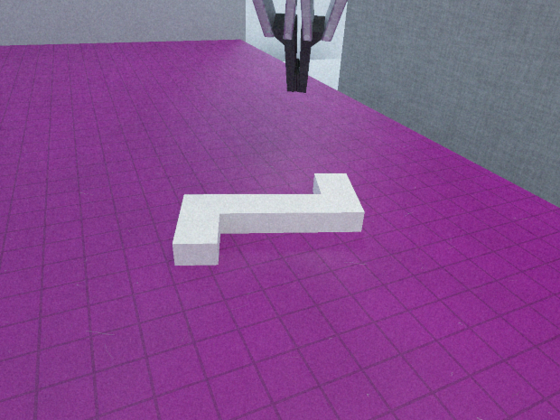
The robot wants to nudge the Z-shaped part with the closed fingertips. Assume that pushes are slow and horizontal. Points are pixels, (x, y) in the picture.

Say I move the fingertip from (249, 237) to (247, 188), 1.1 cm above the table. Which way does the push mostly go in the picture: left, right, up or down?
up

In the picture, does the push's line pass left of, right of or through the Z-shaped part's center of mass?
Left of it

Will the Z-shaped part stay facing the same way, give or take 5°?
No
